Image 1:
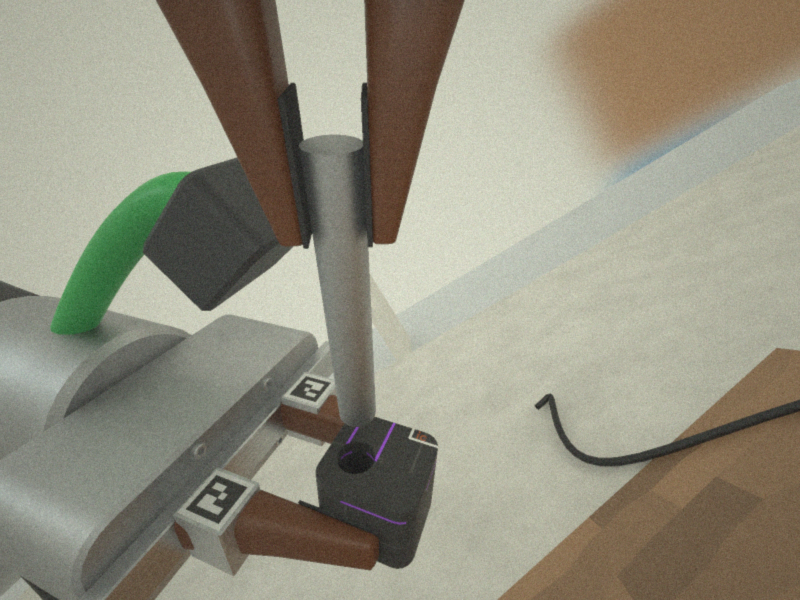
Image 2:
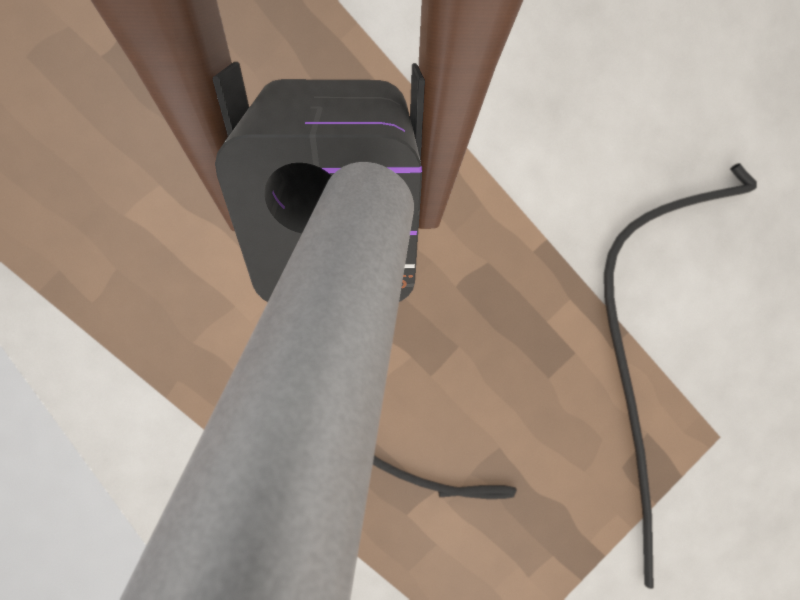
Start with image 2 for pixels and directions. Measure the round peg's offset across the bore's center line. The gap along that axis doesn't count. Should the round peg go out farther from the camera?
Yes
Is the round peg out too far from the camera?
No
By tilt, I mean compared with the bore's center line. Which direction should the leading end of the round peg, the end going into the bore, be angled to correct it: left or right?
left
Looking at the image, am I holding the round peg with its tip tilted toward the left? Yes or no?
No
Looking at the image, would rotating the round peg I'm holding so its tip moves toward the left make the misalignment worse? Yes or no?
No
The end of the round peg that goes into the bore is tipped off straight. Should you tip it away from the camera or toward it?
away
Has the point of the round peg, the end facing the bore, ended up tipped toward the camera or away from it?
Toward the camera
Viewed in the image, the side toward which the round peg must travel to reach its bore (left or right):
Left
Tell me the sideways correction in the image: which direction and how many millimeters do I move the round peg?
Left, 9 mm
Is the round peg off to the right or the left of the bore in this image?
The right
